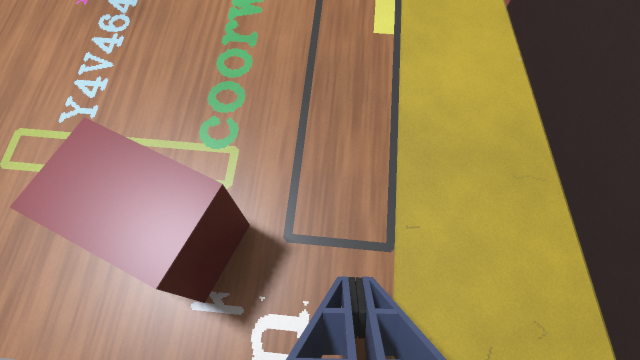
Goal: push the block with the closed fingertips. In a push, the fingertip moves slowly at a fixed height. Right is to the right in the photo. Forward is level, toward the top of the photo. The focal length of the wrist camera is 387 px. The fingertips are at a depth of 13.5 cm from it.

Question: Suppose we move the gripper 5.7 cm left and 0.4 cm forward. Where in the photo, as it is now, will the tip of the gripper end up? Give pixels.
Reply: (194, 278)

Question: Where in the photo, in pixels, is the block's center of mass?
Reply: (149, 217)

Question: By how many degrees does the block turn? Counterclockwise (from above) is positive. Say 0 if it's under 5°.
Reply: -14

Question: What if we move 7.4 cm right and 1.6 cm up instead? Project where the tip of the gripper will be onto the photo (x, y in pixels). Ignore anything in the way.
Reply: (598, 283)

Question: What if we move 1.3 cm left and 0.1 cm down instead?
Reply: (318, 289)

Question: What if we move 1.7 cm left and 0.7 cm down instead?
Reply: (306, 291)
